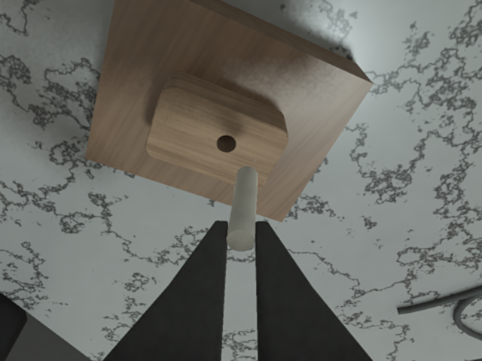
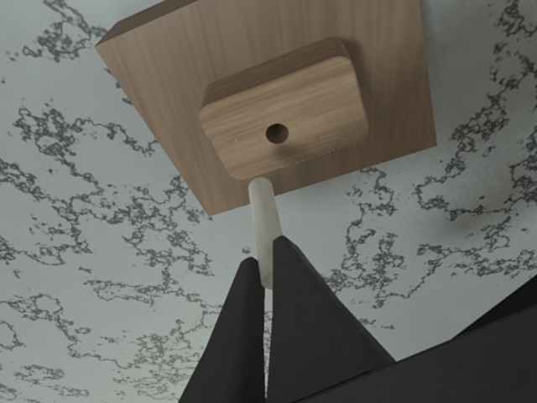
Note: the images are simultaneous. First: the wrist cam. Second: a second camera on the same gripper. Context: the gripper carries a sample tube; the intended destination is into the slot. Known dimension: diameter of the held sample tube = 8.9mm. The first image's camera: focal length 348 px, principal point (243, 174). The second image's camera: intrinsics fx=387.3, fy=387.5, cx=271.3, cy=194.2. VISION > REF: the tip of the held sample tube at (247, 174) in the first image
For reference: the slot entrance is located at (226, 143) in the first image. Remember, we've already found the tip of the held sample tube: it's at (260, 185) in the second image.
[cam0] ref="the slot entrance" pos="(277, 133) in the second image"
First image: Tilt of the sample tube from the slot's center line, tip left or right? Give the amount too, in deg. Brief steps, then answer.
Tip at (247, 174)
30 mm back along its center line: (242, 216)
If it were straight, that would be at (247, 223)
The difference has a component of 5.0 px left
At about 2.87 px/mm, that's 5.0 / 2.87 = 1.7 mm
Its rear end leans asin(1.7 / 30) = 3° that way, so its tip points right
Answer: Right, 3°

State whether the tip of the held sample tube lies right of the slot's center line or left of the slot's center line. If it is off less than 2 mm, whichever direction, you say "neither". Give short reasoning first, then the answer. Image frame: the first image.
Tip at (247, 174), slot at (226, 143)
Gap along the axis ≈ 25.3 mm
Pushed straight in, it lands at (247, 144)
Its miss has a component of 20.8 px right
Scale that way ≈ 2.08 px/mm
Offset = 20.8 / 2.08 = 10.0 mm
Answer: Right

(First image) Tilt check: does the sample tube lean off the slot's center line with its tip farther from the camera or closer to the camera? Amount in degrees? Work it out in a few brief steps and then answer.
If it were straight, the sample tube would be seen about 35° from end-on
It's seen about 30° from end-on
Its rear end leans 35 - 30 = 5° closer to the camera, so its tip points farther from the camera
Answer: Farther, 5°
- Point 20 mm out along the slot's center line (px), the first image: (224, 167)
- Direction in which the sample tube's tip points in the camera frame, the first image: [0.06, -0.49, 0.87]
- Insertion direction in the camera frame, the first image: [0.01, -0.58, 0.82]
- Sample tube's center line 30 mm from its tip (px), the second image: (270, 247)
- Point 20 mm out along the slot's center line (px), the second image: (279, 161)
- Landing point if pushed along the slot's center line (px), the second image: (259, 148)
